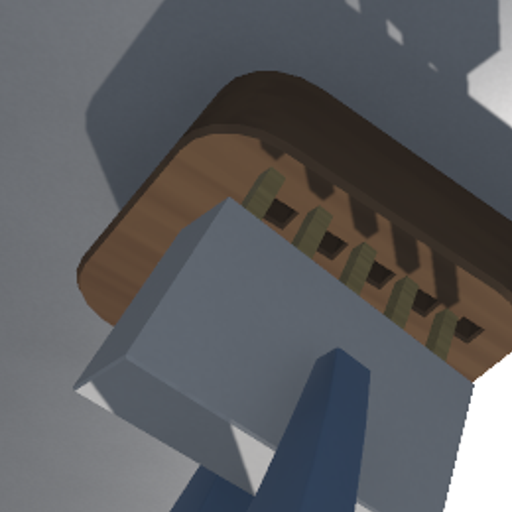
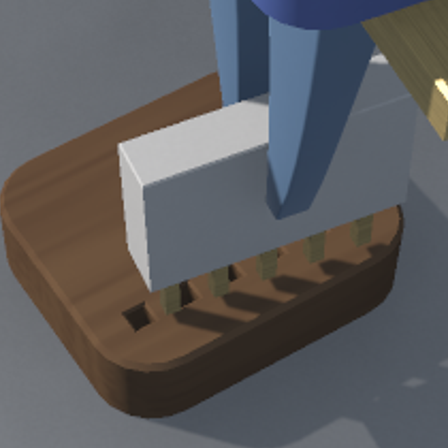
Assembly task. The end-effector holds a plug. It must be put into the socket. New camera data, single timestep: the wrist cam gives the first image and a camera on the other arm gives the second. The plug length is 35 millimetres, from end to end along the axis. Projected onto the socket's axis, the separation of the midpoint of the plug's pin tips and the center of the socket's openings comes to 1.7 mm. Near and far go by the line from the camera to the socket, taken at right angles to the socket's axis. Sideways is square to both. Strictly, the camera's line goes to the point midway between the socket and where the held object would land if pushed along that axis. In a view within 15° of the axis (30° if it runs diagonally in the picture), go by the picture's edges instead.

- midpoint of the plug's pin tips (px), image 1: (365, 250)
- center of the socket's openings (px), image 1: (375, 274)
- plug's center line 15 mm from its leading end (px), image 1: (328, 334)
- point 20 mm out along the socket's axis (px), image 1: (329, 385)
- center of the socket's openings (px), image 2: (227, 271)
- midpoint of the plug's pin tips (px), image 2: (266, 272)
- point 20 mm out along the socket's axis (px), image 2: (230, 189)
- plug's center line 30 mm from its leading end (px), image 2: (268, 140)
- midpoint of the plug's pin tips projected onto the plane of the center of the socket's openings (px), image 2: (265, 279)
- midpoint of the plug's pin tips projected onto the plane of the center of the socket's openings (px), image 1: (368, 242)

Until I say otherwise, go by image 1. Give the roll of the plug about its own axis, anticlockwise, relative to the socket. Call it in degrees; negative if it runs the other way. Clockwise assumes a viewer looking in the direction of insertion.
-9

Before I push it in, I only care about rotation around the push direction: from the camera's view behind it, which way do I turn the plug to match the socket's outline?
Counterclockwise

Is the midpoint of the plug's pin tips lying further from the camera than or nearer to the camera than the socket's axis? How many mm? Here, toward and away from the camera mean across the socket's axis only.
nearer, 5.5 mm

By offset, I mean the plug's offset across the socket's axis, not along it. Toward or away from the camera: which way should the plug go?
Away from the camera
